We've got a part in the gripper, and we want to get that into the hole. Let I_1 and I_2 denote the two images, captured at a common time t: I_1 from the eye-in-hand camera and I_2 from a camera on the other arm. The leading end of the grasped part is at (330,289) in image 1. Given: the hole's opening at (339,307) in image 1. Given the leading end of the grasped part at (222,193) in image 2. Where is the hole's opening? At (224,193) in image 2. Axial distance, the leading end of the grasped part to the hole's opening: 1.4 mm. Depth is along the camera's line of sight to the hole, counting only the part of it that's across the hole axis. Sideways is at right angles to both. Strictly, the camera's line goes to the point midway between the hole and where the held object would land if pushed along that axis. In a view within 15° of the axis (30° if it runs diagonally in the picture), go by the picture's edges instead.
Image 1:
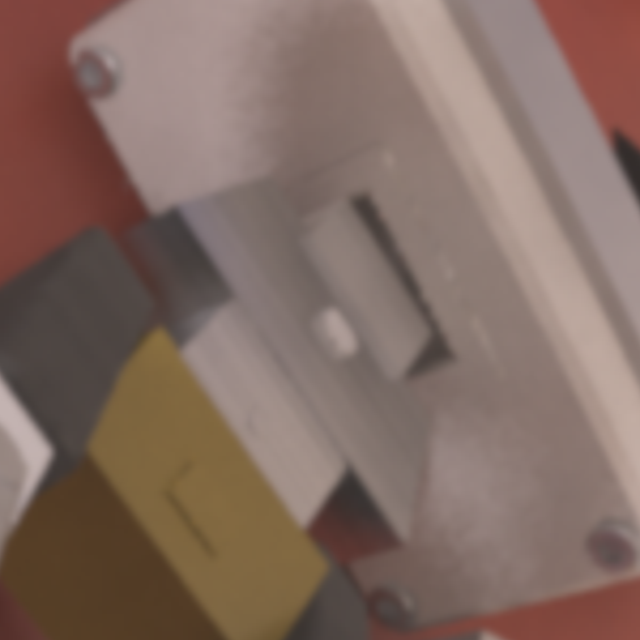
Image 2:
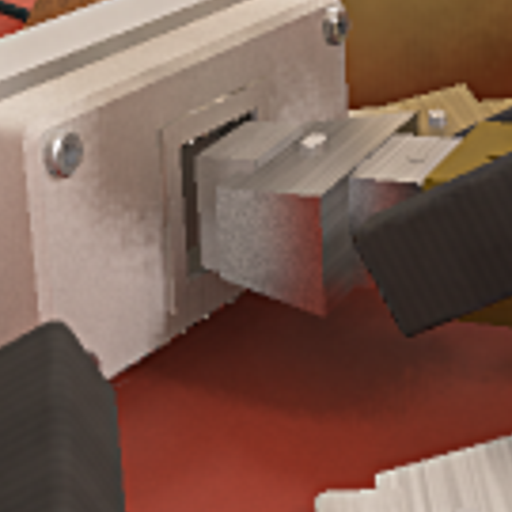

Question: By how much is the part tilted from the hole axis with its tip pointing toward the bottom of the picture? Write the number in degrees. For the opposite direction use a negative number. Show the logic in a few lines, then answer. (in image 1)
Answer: Tip at (330,289)
50 mm back along its center line: (106,555)
If it were straight, that would be at (66,492)
The difference has a component of 75.0 px toward the bottom of the picture
At about 11.19 px/mm, that's 75.0 / 11.19 = 6.7 mm
Its rear end leans asin(6.7 / 50) = 8° that way, so its tip points toward the top of the picture
So: -8
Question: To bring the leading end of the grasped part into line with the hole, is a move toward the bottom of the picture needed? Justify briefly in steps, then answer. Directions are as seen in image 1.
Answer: Tip at (330,289), hole at (339,307)
Gap along the axis ≈ 1.4 mm
Pushed straight in, it lands at (336,285)
Its miss has a component of 19.0 px toward the top of the picture
Scale that way ≈ 8.58 px/mm
Offset = 19.0 / 8.58 = 2.2 mm
So: Yes
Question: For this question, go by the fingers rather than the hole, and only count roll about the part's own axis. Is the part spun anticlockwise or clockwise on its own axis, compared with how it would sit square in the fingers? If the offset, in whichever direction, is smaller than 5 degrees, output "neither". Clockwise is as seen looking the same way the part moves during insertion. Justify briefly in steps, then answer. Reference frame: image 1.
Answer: Across its tip, its midline runs from (289,227) to (370,351)
Square in the fingers, that would run from (289,227) to (371,350)
So it's rolled about 1° clockwise
So: neither
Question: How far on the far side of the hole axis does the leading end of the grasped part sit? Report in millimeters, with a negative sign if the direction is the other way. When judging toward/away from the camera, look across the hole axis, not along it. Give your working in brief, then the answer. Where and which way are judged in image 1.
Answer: Image 1: tip at (330,289), hole at (339,307)
Image 2: tip at (222,193), hole at (224,193)
Let g be the gap along the axis, d the offset away from image 1's camera, and s the offset downward in image 1
s ≈ -2.2 mm
In image 1 it looks -0.5 mm out along the axis: 0.59 g + 0.81 d + 0.01 s = -0.5
In image 2 it looks -0.3 mm out along the axis: 0.85 g + 0.3 d + 0.44 s = -0.3
Solving: g = 1.3 mm, d = -1.6 mm
So: -1.6
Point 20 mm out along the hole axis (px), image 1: (251,376)
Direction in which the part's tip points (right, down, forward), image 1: [0.40, -0.53, 0.75]
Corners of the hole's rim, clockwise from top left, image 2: (182,149), (255,112), (262,234), (190,277)
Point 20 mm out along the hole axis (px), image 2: (334,210)
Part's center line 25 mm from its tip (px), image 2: (372,207)
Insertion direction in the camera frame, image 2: [-0.77, -0.08, 0.63]
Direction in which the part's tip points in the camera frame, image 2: [-0.85, -0.05, 0.52]
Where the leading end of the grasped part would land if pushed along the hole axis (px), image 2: (215,191)
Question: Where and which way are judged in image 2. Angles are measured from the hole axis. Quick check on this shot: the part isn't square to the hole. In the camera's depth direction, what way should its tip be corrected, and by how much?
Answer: Away from the camera, 7°
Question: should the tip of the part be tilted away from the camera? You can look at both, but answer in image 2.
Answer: yes
